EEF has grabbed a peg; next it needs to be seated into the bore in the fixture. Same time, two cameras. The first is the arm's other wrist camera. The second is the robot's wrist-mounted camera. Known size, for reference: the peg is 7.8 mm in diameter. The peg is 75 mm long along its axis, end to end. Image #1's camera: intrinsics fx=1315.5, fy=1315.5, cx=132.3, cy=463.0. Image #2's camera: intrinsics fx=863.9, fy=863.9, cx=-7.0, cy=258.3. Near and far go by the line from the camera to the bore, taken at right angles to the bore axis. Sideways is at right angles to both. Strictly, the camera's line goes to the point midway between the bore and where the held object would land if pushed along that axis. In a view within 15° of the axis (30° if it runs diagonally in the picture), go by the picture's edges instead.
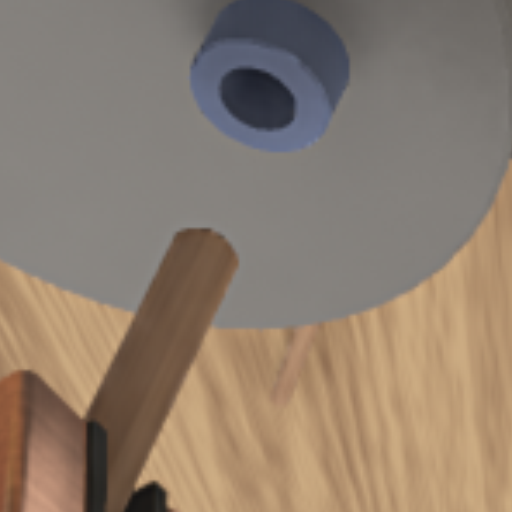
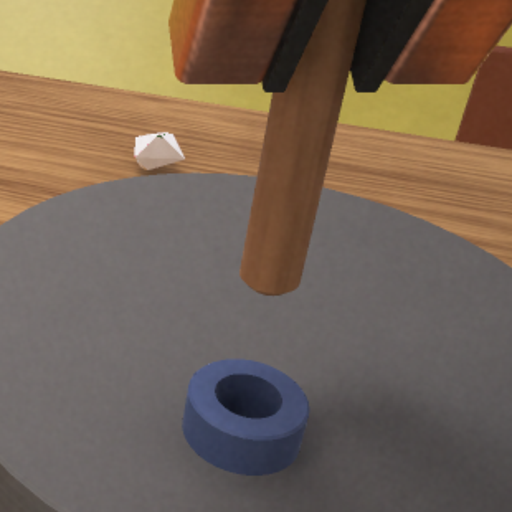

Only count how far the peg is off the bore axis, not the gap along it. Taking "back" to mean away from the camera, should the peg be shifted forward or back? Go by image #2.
back
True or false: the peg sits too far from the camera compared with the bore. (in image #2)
False
